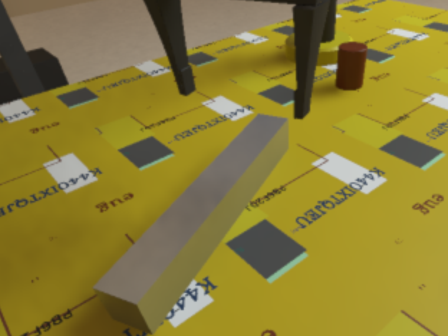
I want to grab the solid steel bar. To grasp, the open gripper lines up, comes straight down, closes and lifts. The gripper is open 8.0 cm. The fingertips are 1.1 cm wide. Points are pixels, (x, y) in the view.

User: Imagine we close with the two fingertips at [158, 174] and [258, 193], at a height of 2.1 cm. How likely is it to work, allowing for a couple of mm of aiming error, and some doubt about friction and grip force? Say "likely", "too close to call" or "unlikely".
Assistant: likely
